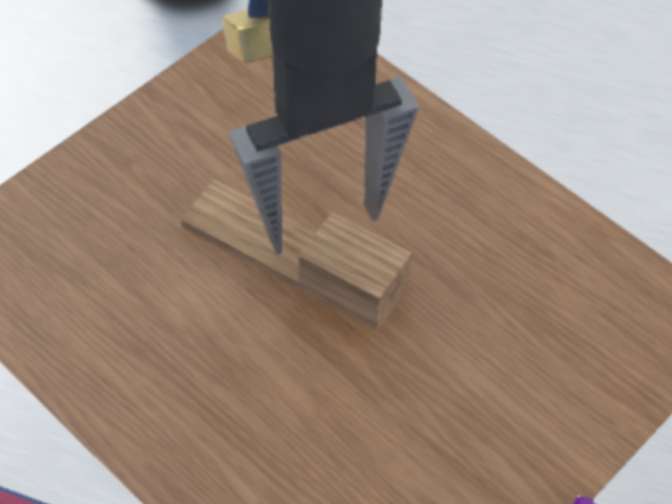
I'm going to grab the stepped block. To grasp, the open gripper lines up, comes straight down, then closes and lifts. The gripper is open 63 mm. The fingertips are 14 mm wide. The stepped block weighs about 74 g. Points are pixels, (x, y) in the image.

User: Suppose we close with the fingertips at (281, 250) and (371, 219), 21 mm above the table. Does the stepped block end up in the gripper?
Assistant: No.
